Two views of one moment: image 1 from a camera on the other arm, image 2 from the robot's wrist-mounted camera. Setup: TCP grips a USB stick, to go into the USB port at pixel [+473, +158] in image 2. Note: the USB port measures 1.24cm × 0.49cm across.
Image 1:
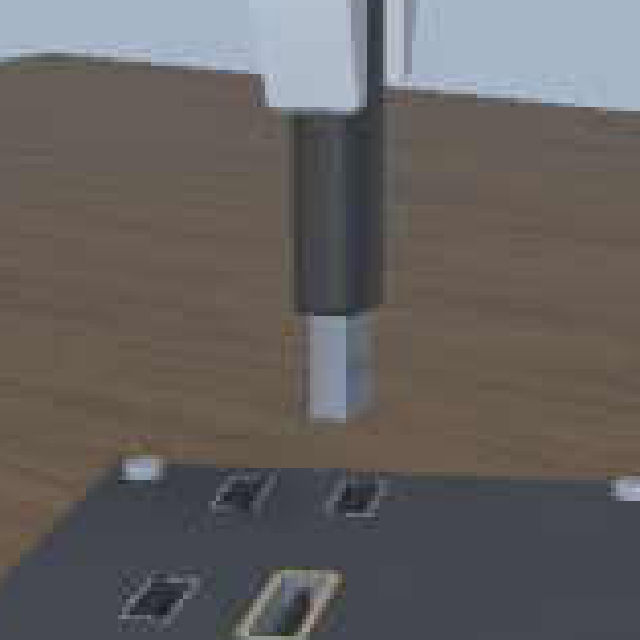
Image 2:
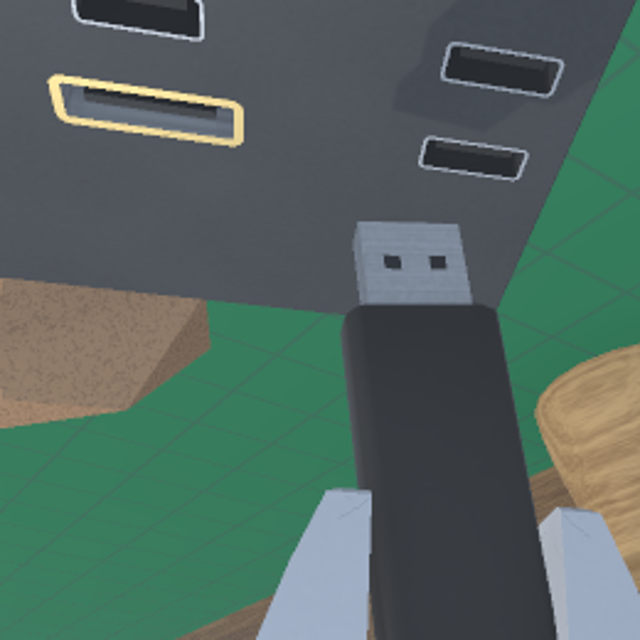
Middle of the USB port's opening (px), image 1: (356, 497)
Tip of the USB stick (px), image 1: (340, 415)
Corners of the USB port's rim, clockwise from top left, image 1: (347, 481), (384, 483), (366, 513), (327, 512)
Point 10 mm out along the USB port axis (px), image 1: (353, 417)
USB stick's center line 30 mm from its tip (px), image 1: (339, 143)
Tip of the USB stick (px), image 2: (405, 232)
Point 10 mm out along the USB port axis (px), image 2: (473, 224)
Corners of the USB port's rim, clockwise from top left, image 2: (427, 138), (526, 152), (516, 178), (421, 165)
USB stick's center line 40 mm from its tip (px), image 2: (454, 558)
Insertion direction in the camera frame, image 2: [-0.01, -0.91, 0.42]
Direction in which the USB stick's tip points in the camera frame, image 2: [-0.15, -0.91, 0.38]
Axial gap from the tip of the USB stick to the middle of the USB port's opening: 12.5 mm
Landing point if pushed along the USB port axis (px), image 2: (407, 149)
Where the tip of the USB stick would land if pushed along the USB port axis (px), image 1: (344, 518)
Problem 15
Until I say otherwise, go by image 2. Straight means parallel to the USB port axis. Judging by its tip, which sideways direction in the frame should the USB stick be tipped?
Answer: Right
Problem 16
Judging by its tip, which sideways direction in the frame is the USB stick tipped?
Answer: Left
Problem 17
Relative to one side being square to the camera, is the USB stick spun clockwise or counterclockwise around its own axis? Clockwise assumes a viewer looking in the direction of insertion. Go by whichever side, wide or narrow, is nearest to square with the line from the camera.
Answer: Clockwise
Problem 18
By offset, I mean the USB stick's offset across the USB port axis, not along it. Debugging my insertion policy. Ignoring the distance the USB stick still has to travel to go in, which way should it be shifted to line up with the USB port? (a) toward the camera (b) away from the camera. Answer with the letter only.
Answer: b
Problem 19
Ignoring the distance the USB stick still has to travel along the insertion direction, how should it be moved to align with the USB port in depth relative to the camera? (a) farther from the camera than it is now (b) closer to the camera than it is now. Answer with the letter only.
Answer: a
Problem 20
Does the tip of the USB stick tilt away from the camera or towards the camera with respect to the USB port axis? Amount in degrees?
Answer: Towards, 1.9°
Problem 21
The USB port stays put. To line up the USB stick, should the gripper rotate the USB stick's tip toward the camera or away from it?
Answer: Rotate the tip 1.9° away from the camera.
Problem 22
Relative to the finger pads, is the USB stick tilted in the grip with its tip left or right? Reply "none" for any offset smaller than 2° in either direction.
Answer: Left
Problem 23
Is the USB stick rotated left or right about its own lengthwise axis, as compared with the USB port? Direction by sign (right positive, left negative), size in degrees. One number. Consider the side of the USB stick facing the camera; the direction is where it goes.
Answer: 1.8
